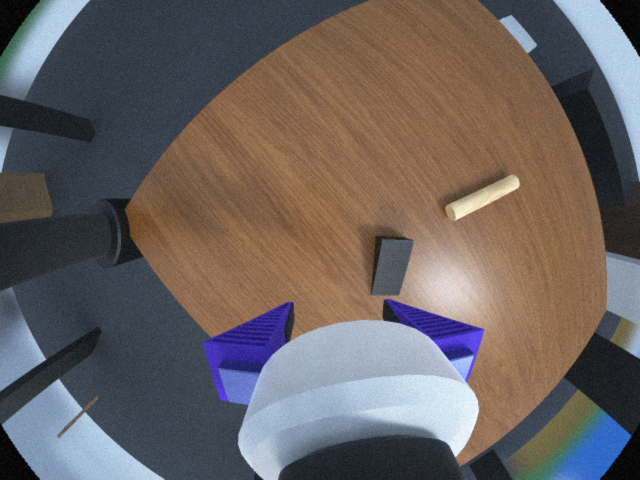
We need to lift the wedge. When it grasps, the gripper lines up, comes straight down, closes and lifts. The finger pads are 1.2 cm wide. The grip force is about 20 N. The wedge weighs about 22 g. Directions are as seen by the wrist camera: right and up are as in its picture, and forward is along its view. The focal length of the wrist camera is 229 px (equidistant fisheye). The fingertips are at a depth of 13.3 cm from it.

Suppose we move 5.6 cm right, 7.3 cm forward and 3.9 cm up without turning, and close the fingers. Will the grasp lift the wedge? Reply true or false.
true

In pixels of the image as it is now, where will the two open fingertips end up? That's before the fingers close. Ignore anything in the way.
(364, 244) and (419, 243)

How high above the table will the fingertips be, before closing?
1.0 cm

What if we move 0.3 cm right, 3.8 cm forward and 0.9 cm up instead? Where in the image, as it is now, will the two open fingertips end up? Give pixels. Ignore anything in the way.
(303, 284) and (373, 282)

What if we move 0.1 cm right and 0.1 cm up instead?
(295, 310) and (383, 307)
